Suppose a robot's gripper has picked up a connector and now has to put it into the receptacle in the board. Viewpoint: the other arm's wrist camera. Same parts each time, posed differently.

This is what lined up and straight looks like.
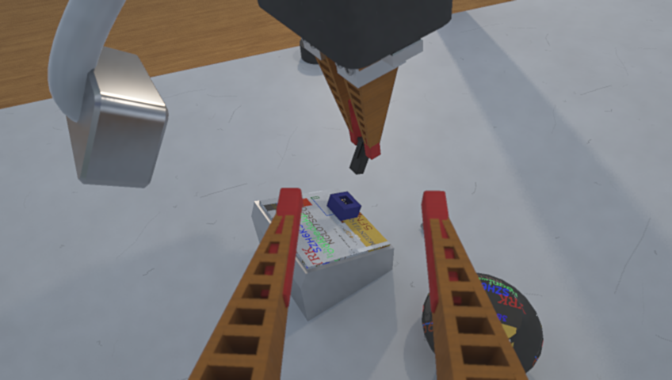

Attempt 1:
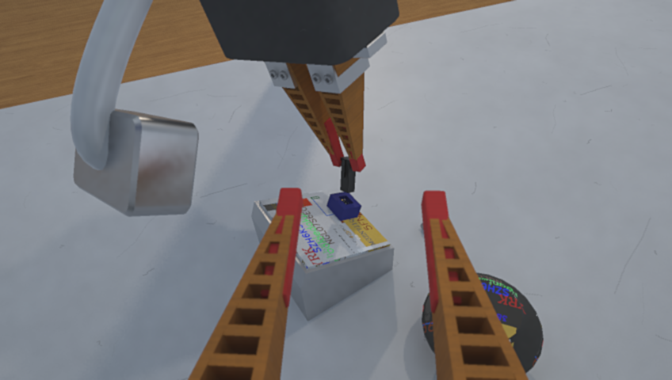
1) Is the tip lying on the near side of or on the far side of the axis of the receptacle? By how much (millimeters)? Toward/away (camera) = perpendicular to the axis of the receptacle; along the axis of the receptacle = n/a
3.3 mm to the far side

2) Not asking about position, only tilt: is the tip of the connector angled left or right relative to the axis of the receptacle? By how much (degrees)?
15 deg right

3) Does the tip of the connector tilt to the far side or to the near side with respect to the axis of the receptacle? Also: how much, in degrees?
14 deg to the near side

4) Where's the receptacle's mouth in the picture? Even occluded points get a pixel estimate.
(346, 199)

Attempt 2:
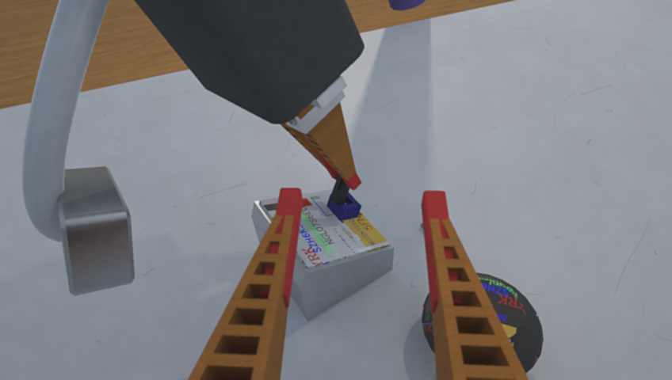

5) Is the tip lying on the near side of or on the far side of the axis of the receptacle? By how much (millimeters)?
5.7 mm to the near side

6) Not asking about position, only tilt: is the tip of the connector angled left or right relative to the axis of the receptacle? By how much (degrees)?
2 deg left

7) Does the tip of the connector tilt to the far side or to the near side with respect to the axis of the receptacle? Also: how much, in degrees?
2 deg to the near side

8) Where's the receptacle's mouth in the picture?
(346, 199)

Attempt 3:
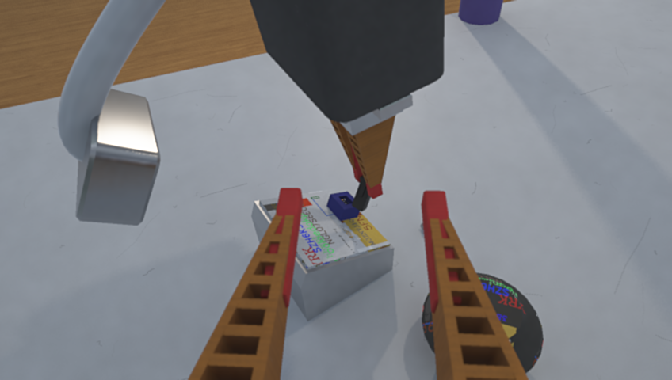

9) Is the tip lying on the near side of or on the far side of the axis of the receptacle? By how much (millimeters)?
8.1 mm to the near side

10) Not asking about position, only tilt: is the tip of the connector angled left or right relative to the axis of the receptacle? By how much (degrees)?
0 deg

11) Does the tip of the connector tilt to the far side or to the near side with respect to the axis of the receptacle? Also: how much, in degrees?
0 deg

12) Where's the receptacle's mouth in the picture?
(346, 199)

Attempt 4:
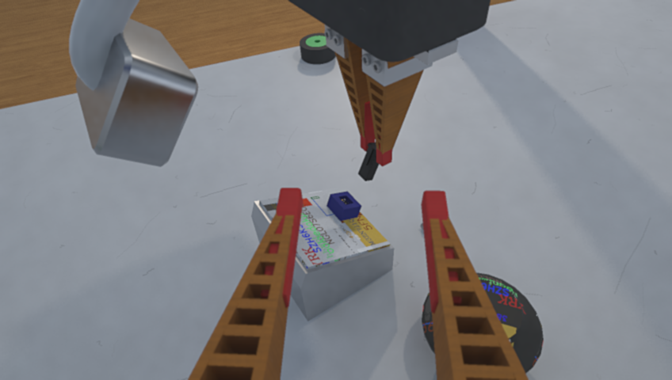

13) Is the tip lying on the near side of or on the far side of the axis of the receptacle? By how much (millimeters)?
4.9 mm to the near side

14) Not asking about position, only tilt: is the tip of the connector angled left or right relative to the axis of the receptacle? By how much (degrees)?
2 deg left

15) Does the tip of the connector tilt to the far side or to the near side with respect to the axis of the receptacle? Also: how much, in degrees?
1 deg to the far side

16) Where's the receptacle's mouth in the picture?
(346, 199)

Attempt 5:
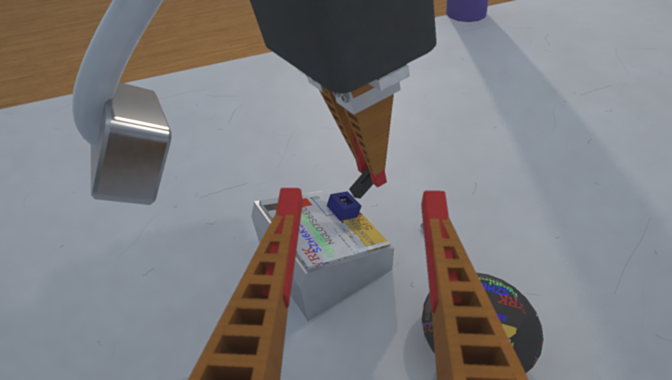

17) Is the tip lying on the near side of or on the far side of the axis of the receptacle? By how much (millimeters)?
1.9 mm to the near side

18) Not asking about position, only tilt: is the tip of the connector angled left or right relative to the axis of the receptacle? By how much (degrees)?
19 deg left

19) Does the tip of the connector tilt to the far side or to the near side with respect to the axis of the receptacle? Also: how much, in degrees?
6 deg to the near side

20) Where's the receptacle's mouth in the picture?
(346, 199)

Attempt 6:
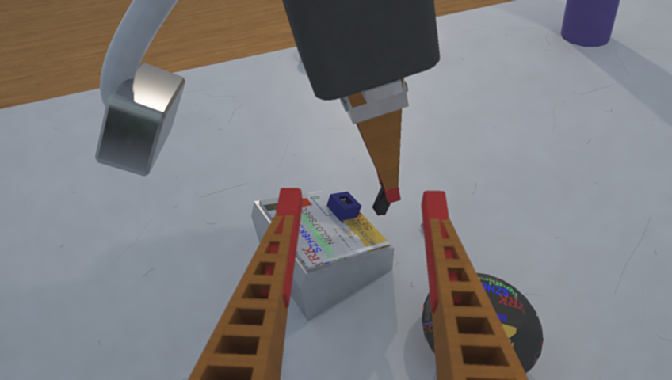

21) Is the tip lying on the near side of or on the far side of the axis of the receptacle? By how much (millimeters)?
8.0 mm to the near side

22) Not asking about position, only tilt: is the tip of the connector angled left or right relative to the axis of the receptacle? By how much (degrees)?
2 deg left

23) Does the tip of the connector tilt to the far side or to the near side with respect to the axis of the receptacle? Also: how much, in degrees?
2 deg to the far side

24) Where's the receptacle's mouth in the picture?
(346, 199)

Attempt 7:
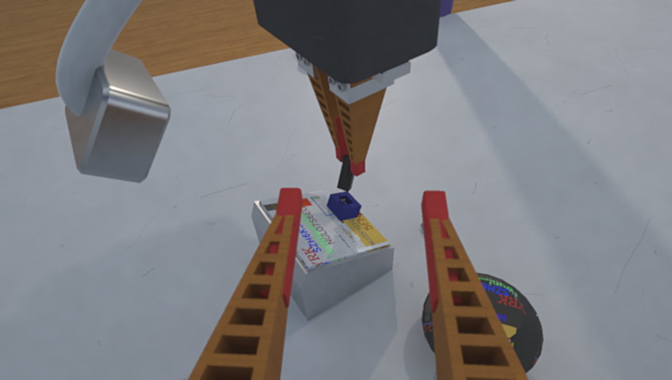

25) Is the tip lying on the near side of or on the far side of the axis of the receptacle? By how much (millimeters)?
1.4 mm to the far side

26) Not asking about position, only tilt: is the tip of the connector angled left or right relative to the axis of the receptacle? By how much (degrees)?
5 deg right

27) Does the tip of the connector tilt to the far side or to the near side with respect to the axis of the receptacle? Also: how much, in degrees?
5 deg to the near side

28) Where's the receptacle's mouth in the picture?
(346, 199)
